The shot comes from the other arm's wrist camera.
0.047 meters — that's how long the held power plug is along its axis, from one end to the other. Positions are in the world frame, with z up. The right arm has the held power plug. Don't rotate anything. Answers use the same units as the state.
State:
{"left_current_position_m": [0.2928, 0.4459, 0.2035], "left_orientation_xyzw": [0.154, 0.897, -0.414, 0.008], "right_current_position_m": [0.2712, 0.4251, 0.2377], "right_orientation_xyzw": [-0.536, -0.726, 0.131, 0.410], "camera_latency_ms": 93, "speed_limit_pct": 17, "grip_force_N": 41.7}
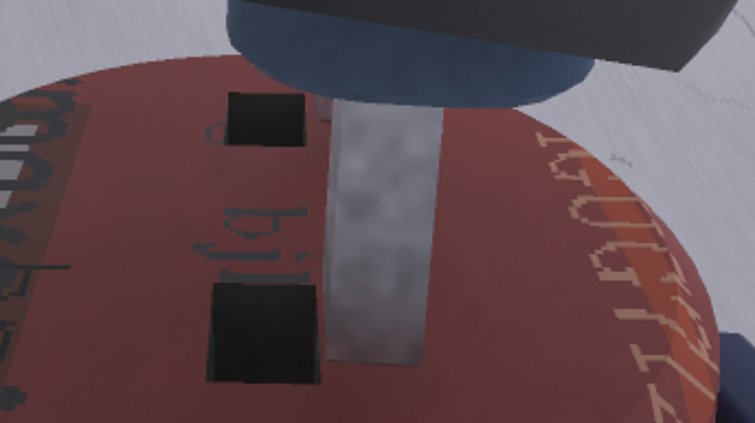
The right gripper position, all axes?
[0.2712, 0.4251, 0.2377]
